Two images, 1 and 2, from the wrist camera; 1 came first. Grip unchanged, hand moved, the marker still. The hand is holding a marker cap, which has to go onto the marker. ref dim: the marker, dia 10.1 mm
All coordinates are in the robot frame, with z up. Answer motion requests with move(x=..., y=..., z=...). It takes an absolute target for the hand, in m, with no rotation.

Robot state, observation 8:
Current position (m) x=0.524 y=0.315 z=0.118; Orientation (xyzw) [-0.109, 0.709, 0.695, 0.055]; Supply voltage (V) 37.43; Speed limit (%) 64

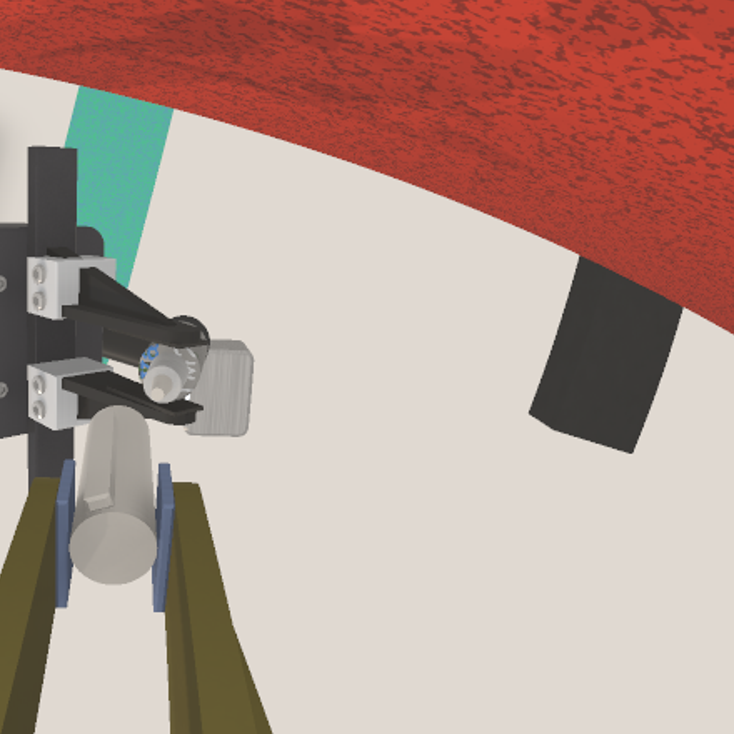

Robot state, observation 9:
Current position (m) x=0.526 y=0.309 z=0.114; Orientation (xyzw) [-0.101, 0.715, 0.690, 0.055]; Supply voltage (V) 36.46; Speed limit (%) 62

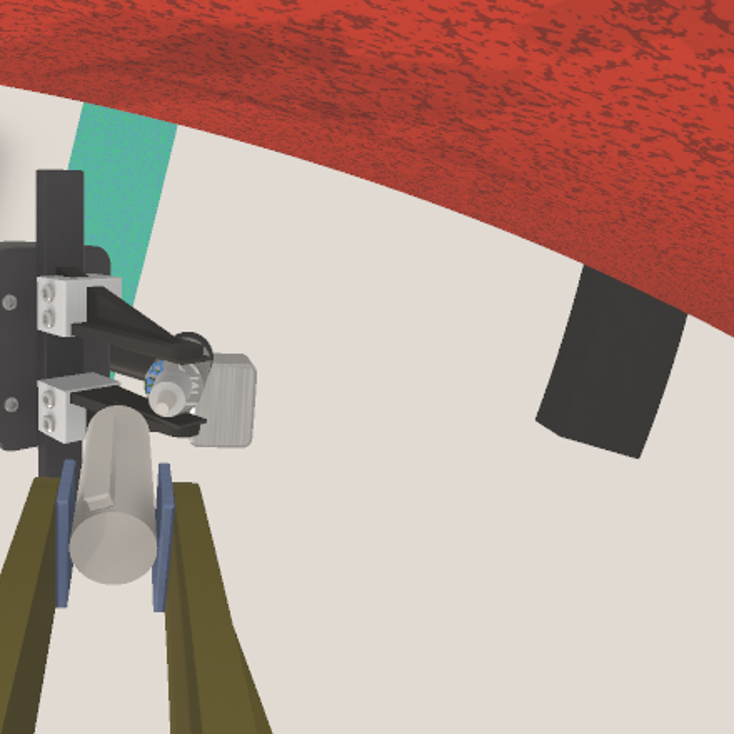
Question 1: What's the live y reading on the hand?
0.309 m

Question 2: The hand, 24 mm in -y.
move(x=0.526, y=0.285, z=0.114)

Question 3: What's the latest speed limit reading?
62%
